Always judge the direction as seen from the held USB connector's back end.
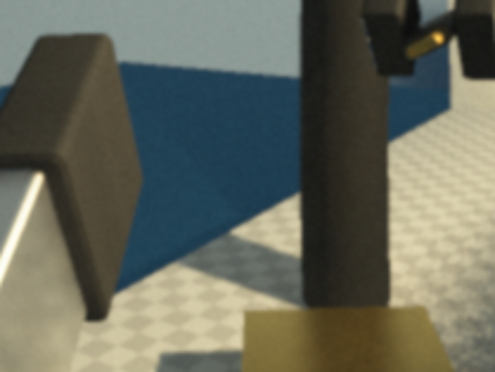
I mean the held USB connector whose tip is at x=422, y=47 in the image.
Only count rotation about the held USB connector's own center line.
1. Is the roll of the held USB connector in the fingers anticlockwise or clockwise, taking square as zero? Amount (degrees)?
clockwise, 27°
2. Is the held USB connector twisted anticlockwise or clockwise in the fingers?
clockwise
